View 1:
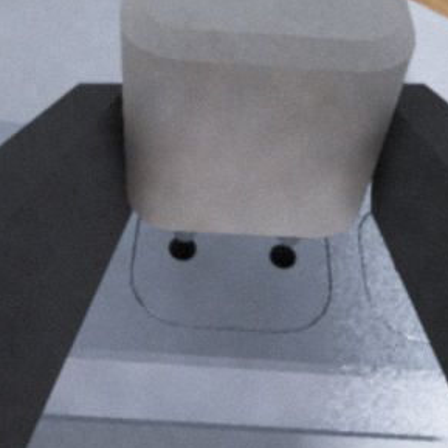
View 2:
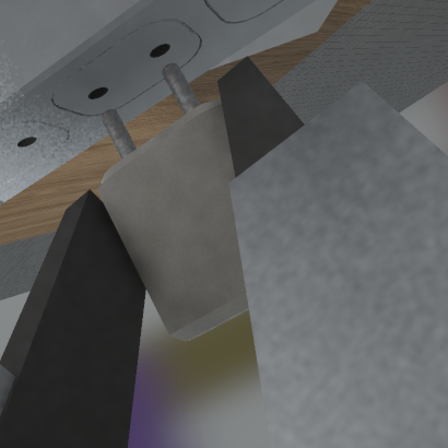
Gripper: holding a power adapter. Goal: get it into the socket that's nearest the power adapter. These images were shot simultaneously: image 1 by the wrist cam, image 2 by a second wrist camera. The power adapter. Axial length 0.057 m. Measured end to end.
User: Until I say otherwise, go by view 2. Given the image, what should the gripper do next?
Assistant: Tilt the power adapter's tail end 3° left, pivoting on its leading end. Then push it straight in.

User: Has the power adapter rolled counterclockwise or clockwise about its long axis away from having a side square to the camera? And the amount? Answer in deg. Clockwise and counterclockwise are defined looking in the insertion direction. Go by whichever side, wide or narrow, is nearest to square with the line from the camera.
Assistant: Counterclockwise, 17°
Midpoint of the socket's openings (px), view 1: (233, 252)
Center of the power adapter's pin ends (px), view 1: (236, 234)
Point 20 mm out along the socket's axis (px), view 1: (248, 188)
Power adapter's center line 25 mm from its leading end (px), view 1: (249, 148)
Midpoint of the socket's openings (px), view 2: (128, 72)
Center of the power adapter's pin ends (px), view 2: (137, 90)
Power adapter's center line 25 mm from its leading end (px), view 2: (185, 178)
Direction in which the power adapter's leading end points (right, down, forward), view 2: [-0.45, -0.85, 0.26]
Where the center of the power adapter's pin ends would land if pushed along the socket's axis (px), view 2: (129, 73)
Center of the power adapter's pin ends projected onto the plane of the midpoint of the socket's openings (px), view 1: (233, 250)

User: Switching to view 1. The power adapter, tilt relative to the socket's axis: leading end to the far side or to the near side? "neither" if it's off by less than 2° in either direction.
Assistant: neither

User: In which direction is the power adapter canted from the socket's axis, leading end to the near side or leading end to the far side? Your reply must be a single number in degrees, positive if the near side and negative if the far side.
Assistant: -1
